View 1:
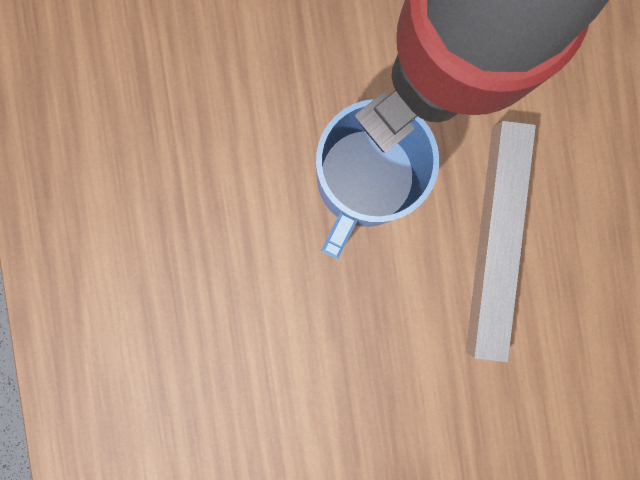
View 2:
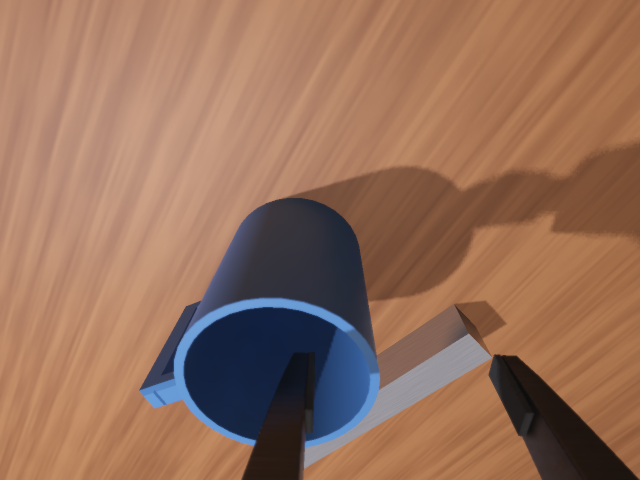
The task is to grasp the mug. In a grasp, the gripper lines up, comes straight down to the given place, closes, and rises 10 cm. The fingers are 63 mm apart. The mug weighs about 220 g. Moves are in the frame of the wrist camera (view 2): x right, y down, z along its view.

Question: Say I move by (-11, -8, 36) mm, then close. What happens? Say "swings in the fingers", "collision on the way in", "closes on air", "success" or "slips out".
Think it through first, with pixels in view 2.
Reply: Open fingertips: (292, 317) and (430, 319)
Their height above the table: 56 mm
Way in: clear.
The fingers overlap it by 38 mm from their tips.
Width at the pads: 3 mm
Once gripped, the pads press on it head-on.
Weight: about 220 g
Center of mass: (278, 302), 41 mm horizontally from the middle of where it's gripped
The pads can hold that.
Answer: success

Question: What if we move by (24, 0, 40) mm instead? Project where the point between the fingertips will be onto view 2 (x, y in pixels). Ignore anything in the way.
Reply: (435, 335)

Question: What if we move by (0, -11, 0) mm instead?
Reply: (402, 333)
